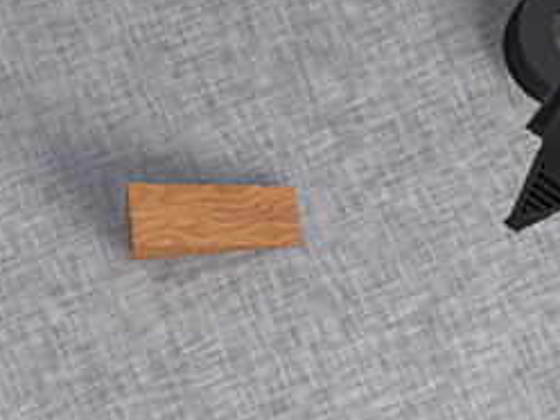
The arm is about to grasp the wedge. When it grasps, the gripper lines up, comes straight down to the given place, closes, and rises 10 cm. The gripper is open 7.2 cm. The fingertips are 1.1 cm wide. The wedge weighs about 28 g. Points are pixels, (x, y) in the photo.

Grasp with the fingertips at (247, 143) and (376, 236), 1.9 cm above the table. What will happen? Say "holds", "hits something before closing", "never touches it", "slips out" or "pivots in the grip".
never touches it
